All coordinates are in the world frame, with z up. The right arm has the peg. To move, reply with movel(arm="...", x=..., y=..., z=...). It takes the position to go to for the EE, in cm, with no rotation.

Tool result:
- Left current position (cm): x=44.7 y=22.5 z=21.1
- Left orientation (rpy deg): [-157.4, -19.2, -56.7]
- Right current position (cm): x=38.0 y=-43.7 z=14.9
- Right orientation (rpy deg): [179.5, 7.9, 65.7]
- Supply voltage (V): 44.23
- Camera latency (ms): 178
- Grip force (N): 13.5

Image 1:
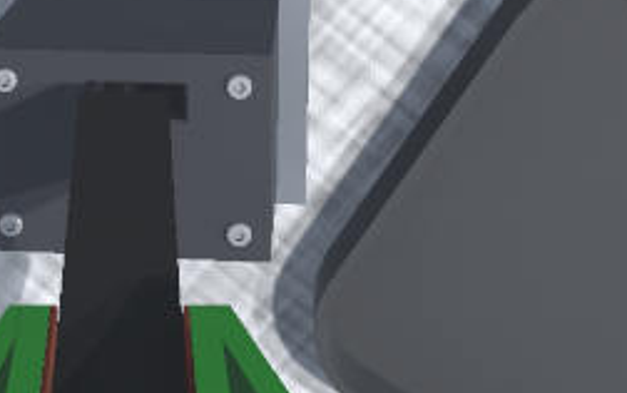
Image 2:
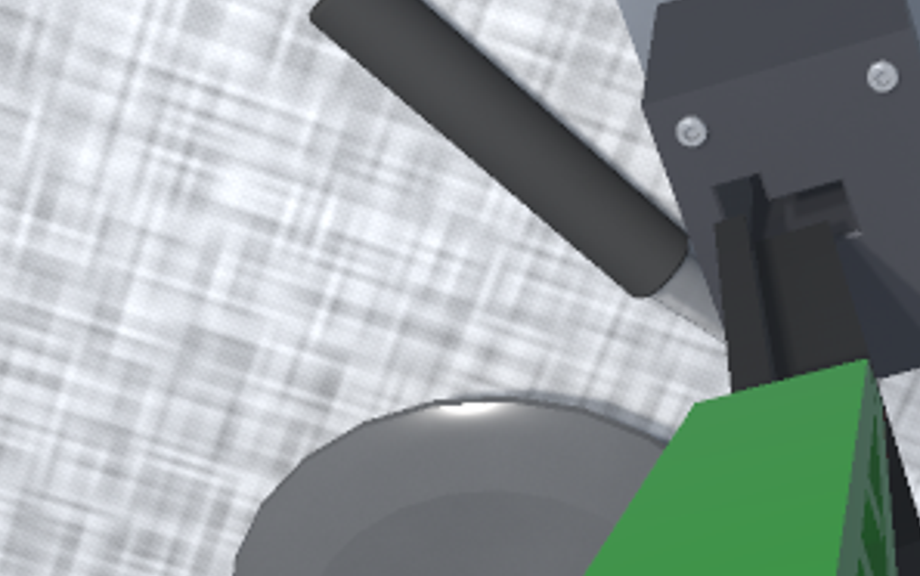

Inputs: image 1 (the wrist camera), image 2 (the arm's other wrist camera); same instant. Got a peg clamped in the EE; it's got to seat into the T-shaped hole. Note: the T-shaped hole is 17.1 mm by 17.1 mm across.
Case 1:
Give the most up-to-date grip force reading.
13.5 N
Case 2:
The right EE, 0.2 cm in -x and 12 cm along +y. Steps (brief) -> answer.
Now at x=38.0 y=-43.7 z=14.9
Move by x=-0.2 y=12.0 z=0.0
x: 38.0 - 0.2 = 37.8
y: -43.7 + 12.0 = -31.7
z: 14.9 + 0.0 = 14.9
=> movel(arm="right", x=37.8, y=-31.7, z=14.9)
